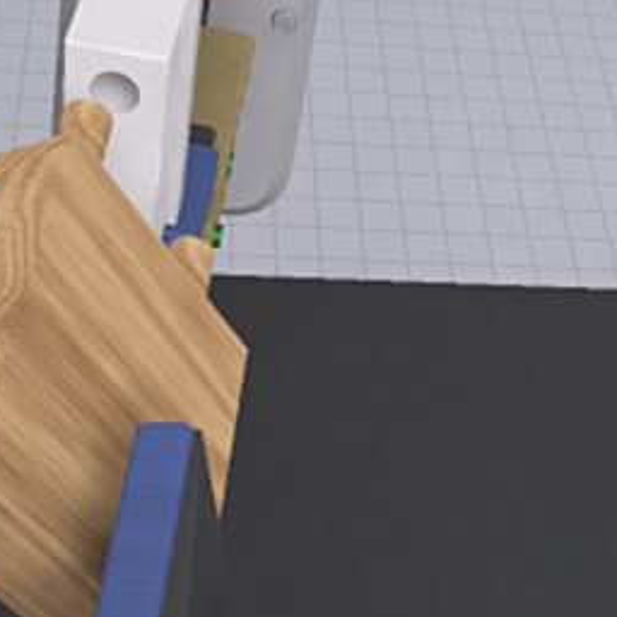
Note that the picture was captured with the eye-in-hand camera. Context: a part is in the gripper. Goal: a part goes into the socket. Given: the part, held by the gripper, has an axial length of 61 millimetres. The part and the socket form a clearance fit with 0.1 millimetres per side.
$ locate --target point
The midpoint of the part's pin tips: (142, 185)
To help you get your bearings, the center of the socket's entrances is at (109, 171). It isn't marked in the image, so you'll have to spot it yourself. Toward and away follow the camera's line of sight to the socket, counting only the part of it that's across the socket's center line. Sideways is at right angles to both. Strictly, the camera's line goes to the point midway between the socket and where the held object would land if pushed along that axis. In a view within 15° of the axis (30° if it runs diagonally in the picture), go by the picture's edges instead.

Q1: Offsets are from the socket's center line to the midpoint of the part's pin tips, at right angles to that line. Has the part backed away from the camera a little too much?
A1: No

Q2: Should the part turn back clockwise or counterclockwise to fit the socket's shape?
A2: clockwise

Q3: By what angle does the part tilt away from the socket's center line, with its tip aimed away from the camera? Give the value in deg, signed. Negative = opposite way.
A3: -6.4

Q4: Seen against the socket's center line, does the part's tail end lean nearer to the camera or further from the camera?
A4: Further

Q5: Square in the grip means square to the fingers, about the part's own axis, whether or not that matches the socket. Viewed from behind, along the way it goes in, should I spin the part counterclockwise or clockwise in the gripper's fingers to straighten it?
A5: clockwise

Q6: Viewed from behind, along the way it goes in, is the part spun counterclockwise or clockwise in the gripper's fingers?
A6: counterclockwise
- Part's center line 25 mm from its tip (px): (107, 329)
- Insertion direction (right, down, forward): [0.03, -0.69, 0.72]
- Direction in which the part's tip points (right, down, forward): [0.04, -0.77, 0.64]
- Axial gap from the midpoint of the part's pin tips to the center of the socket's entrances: 4.5 mm
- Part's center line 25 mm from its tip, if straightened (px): (107, 313)
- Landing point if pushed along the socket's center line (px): (148, 164)
